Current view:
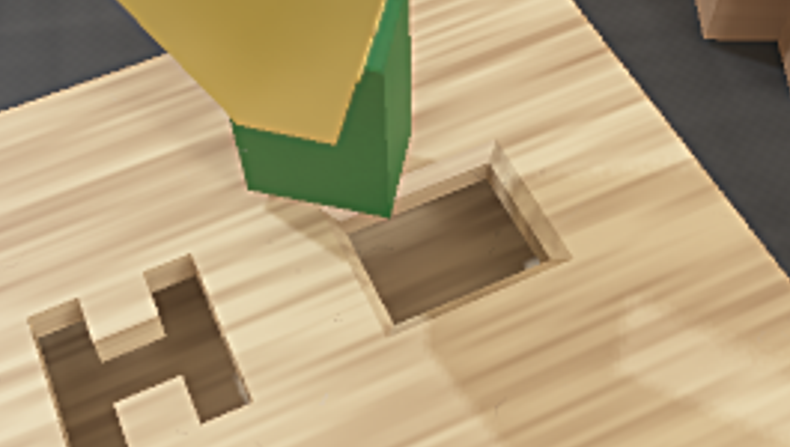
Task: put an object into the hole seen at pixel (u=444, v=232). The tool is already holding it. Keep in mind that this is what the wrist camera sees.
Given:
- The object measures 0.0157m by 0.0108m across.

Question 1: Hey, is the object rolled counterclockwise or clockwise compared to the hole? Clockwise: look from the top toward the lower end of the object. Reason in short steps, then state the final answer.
Across its lower end, its midline runs from (261, 149) to (401, 175)
Matched to the hole, that would run from (264, 190) to (395, 134)
So it's rolled about 38° clockwise
So: clockwise

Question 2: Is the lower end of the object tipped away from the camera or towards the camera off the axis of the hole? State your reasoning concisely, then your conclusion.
If it were straight, the object would be seen about 33° from end-on
It's seen about 30° from end-on
Its top leans 33 - 30 = 3° towards the camera, so its lower end points away from the camera
So: away

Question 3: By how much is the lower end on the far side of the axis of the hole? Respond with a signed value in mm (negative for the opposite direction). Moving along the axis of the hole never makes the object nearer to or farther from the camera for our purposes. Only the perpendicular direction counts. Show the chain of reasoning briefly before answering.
Lower end at (330, 162), hole at (444, 232)
Gap along the axis ≈ 2.6 mm
Pushed straight in, it lands at (331, 175)
Its miss has a component of 54.3 px away from the camera
Scale that way ≈ 7.9 px/mm
Offset = 54.3 / 7.9 = 6.9 mm
So: +6.9

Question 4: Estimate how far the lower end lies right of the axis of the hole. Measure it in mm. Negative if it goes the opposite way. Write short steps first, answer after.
Lower end at (330, 162), hole at (444, 232)
Gap along the axis ≈ 2.6 mm
Pushed straight in, it lands at (331, 175)
Its miss has a component of 114.2 px left
Scale that way ≈ 9.22 px/mm
Offset = 114.2 / 9.22 = 12.4 mm
So: -12.4

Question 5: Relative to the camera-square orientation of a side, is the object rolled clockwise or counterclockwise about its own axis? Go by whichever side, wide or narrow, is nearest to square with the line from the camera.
clockwise
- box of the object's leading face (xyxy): [248, 108, 411, 219]
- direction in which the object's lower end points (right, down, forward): [0.08, 0.56, 0.82]
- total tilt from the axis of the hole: 4 deg
